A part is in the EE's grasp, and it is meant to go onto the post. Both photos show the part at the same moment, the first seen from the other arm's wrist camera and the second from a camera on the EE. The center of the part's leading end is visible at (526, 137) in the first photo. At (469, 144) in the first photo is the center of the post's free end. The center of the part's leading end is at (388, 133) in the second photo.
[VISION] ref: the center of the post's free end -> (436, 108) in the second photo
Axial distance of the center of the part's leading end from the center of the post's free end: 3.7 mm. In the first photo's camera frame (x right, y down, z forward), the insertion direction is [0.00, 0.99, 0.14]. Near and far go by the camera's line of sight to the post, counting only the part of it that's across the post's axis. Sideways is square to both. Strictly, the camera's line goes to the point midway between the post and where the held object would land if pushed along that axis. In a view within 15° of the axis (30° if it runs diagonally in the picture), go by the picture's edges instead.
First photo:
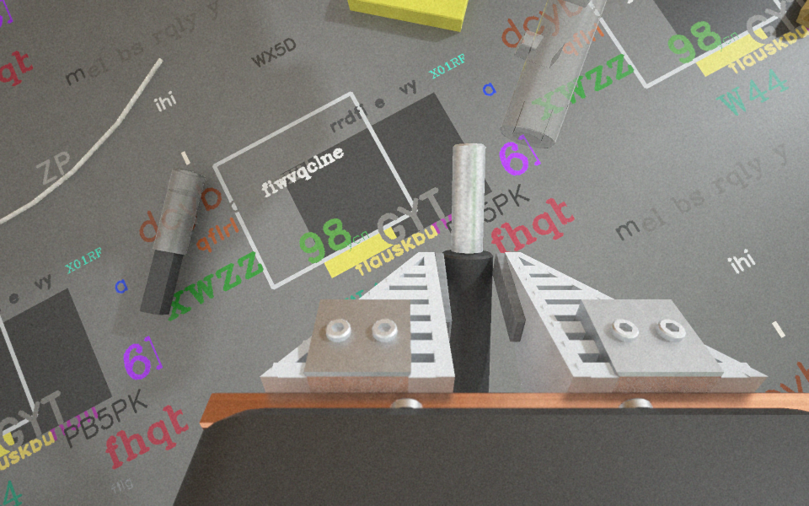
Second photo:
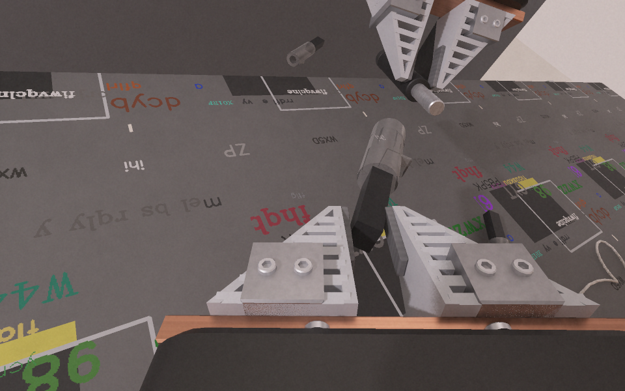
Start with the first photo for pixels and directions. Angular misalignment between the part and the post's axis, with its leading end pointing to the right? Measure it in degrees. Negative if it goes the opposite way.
-18

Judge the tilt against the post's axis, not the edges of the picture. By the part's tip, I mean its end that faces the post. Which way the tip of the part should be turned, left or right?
It should be turned to the right.

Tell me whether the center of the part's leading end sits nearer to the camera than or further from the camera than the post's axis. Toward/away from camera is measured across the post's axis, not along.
Further

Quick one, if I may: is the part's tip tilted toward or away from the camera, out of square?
Toward

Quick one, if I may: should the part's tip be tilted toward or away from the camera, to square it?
Away
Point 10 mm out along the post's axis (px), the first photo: (470, 105)
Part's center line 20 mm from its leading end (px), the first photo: (549, 75)
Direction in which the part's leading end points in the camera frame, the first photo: [-0.33, 0.94, 0.04]
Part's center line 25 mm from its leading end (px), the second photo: (383, 156)
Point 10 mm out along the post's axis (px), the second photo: (444, 116)
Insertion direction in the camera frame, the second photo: [-0.06, -0.57, 0.82]
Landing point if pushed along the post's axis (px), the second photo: (386, 130)
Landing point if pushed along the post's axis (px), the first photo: (526, 150)

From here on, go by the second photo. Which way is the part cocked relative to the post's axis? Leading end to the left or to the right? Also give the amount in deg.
15 degrees right

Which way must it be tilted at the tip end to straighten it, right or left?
left
